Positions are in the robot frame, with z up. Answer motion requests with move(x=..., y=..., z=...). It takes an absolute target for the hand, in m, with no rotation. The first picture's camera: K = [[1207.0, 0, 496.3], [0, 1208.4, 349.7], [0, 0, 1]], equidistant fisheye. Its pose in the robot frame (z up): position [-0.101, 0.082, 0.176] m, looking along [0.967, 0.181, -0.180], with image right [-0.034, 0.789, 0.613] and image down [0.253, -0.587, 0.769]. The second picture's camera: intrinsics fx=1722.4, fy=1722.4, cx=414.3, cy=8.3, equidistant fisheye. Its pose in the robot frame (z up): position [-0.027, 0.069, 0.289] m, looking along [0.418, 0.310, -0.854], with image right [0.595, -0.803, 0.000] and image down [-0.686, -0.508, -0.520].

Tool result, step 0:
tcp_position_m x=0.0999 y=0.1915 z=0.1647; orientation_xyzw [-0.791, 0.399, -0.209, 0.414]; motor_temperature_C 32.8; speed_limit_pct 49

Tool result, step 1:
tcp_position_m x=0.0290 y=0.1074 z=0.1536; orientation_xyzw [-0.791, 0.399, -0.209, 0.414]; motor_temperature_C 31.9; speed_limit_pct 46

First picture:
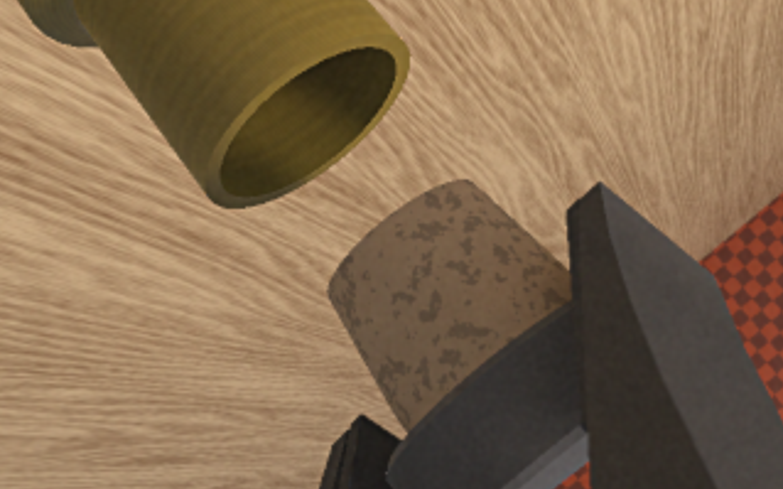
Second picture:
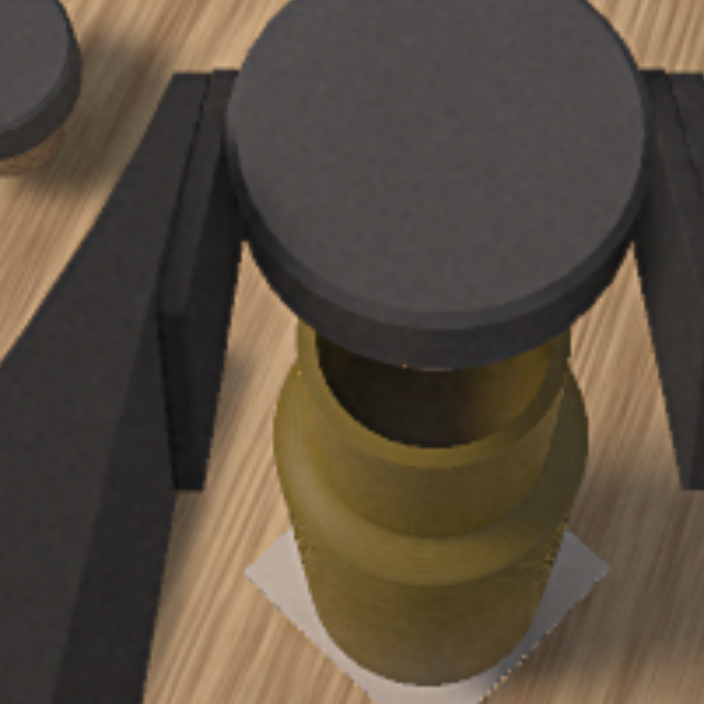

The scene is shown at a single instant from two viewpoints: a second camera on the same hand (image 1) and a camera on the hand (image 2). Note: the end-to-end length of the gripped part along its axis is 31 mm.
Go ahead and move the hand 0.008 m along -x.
move(x=0.0210, y=0.1074, z=0.1536)
